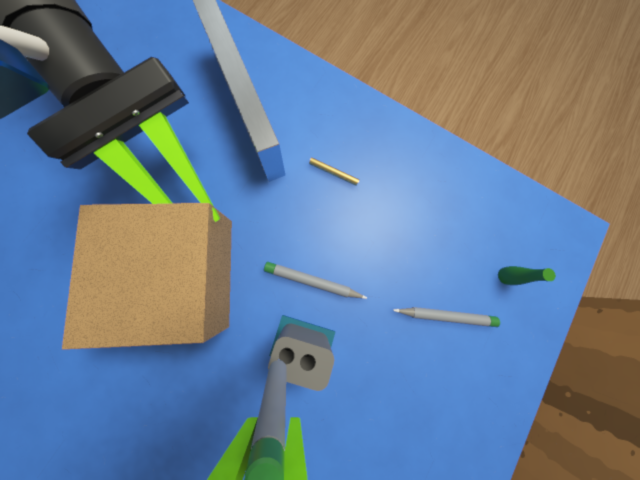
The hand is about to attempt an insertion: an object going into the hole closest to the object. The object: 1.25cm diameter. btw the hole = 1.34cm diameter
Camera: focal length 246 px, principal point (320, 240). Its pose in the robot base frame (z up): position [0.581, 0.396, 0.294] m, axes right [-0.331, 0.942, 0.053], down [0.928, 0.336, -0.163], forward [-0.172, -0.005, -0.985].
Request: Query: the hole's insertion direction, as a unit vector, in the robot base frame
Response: [0.00, 0.00, -1.00]

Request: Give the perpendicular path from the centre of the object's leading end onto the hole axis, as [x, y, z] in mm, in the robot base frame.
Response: [-1.6, 5.1, 0.0]

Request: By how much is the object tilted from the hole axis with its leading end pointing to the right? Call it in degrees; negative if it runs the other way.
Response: -4

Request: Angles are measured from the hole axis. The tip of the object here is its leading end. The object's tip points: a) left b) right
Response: a

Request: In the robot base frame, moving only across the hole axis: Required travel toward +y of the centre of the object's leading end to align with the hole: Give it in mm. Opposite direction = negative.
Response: 5.1

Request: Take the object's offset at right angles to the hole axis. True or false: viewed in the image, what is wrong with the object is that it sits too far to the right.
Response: False

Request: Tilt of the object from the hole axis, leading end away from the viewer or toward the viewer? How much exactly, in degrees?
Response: 1° away
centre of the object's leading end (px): (278, 359)
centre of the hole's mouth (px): (286, 355)
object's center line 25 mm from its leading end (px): (277, 370)
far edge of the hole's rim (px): (284, 364)
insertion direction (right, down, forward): [-0.05, 0.16, 0.99]
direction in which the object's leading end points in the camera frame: [-0.12, 0.17, 0.98]

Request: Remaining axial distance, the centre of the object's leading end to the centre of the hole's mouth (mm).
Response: Can't tell exactly at this size: roughly 0 to 16 mm. A closer look would help.
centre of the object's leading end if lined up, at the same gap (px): (285, 359)
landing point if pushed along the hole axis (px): (280, 355)
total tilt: 4°
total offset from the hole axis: 5.4 mm
